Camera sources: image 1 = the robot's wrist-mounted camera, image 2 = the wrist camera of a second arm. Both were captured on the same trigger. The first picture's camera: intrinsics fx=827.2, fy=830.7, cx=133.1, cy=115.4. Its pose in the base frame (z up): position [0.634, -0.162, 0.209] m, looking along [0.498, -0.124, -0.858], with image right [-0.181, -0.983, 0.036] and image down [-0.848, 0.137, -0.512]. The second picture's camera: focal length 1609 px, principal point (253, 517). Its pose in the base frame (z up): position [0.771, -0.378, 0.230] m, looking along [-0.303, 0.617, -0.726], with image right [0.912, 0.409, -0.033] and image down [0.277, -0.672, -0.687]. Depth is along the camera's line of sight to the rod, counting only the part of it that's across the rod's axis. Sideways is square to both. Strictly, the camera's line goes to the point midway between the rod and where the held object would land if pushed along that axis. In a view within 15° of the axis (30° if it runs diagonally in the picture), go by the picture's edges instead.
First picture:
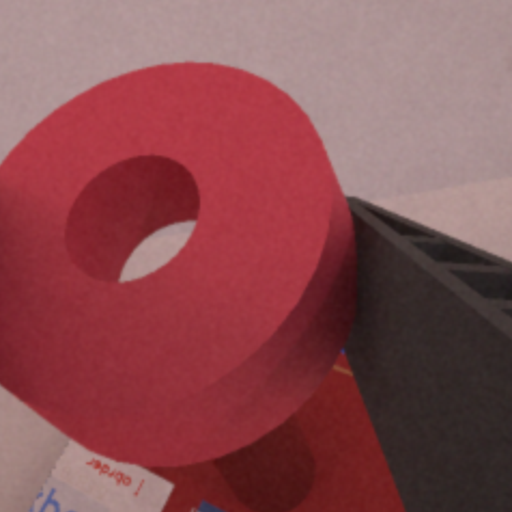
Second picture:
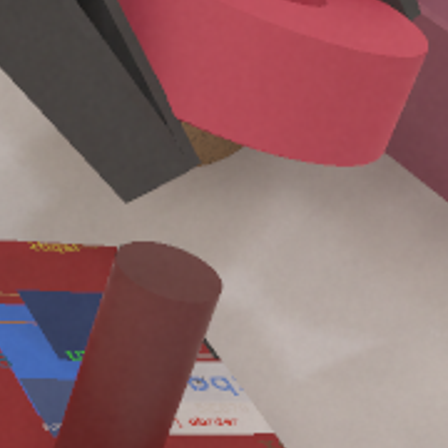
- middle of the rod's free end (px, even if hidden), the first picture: (221, 379)
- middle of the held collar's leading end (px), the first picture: (178, 279)
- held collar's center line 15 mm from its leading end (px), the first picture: (138, 225)
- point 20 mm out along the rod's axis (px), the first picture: (192, 325)
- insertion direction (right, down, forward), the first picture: [0.31, 0.64, 0.70]
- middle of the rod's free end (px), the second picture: (169, 271)
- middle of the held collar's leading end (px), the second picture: (227, 87)
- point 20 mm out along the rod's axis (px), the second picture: (206, 165)
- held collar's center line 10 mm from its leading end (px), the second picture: (250, 26)
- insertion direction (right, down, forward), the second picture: [-0.32, 0.76, 0.56]
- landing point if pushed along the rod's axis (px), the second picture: (163, 273)
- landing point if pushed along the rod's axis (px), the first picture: (231, 378)
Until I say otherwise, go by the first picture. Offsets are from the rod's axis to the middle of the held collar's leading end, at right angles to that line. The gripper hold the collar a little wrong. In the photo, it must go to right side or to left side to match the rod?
Left side
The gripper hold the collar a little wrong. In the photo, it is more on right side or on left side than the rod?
Right side
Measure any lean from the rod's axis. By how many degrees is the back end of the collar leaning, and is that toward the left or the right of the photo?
5°, toward the left.
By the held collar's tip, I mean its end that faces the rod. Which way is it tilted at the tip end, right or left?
right
